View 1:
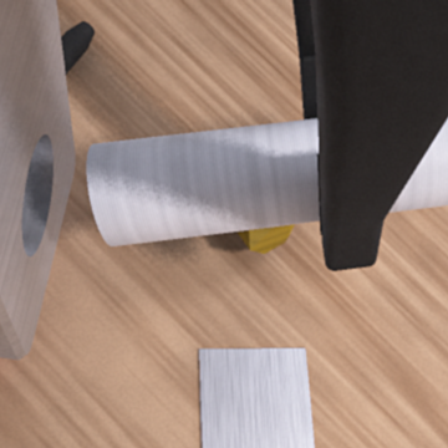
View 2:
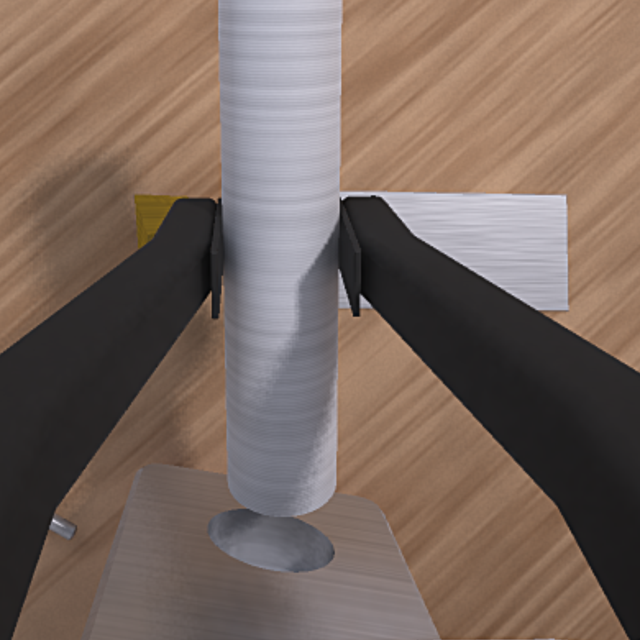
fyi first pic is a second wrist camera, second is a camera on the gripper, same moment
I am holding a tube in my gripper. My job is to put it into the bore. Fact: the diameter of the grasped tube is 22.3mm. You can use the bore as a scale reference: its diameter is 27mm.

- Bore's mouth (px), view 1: [38, 196]
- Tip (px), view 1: [104, 195]
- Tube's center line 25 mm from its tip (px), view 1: [218, 182]
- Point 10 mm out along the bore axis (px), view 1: [86, 204]
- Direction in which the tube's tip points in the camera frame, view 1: [-0.99, 0.13, -0.05]
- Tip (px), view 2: [281, 478]
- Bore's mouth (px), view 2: [270, 538]
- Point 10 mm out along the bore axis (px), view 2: [278, 489]
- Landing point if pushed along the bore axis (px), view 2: [270, 548]
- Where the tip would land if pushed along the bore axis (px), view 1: [36, 183]

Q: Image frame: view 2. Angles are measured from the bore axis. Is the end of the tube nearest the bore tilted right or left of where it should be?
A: right

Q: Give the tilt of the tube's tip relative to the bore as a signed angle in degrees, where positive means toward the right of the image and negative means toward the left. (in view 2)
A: +8°

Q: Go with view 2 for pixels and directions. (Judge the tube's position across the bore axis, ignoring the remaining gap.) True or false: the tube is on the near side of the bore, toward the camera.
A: True

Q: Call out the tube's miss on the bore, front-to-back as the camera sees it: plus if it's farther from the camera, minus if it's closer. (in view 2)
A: -4.7 mm

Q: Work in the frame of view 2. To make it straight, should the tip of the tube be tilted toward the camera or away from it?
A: The tip should be tilted 17° toward the camera.

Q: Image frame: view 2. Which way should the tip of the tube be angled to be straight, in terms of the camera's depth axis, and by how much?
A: Toward the camera, 17°

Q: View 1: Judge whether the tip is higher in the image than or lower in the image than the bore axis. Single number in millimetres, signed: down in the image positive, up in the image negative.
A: -2.6
